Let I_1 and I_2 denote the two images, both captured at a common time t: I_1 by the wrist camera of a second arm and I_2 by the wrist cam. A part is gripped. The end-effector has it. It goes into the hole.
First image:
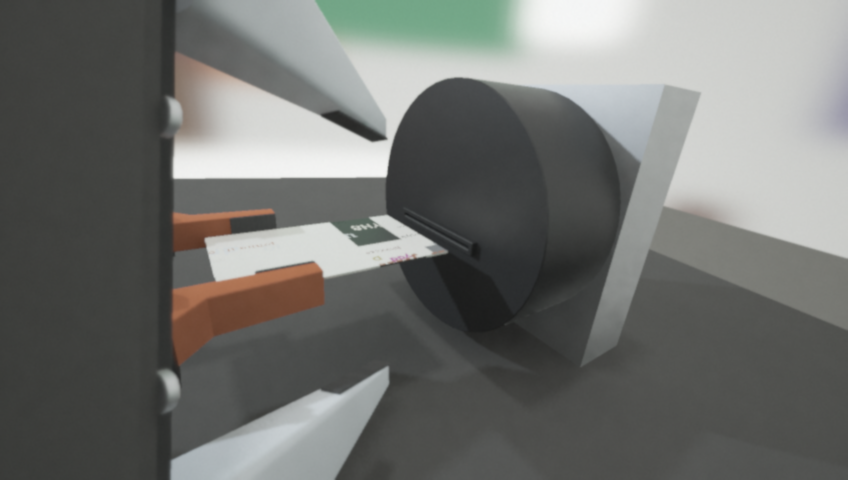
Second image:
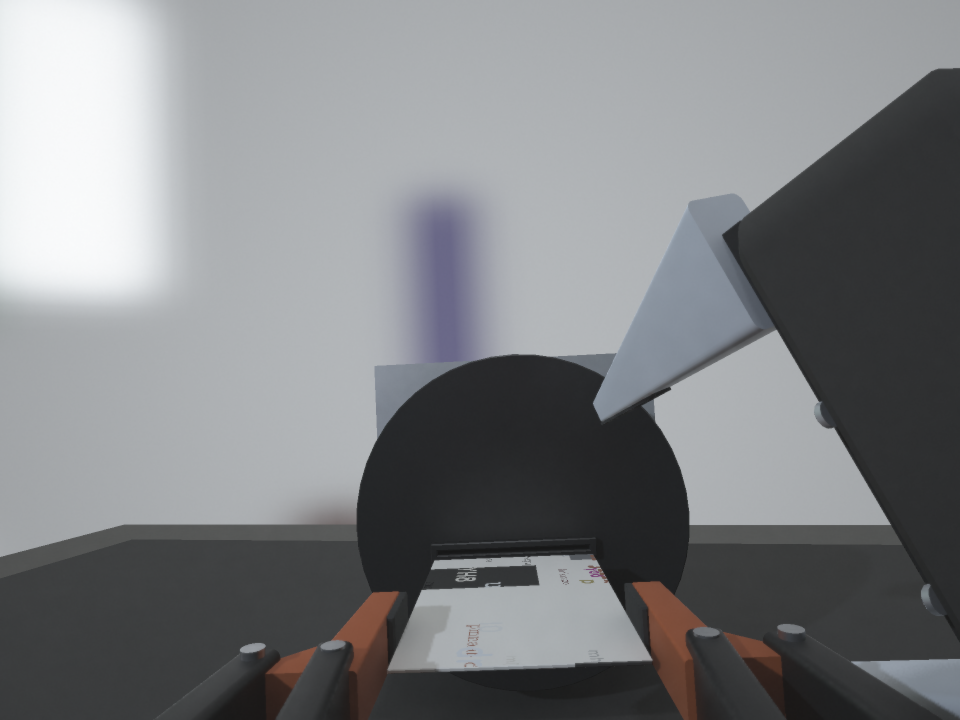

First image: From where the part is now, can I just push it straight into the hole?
Yes. It's lined up and straight, so push it straight in.

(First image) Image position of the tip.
(414, 231)

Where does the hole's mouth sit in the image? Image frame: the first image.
(432, 229)

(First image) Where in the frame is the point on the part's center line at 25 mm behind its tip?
(367, 239)

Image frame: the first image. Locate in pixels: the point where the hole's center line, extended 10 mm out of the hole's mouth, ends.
(416, 231)

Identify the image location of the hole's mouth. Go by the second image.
(513, 550)

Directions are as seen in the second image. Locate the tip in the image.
(513, 558)

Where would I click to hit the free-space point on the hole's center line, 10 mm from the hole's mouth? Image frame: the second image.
(513, 557)

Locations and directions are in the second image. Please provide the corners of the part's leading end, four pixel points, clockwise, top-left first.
(438, 560), (588, 554), (588, 556), (438, 562)

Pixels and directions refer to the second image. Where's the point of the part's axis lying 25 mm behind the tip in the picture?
(514, 579)

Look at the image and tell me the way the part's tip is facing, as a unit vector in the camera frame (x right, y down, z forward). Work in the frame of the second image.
[0.04, 0.06, 1.00]

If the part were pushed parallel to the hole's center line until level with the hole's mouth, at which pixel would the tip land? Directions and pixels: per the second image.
(513, 550)

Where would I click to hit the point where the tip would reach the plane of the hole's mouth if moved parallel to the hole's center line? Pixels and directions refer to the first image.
(432, 228)
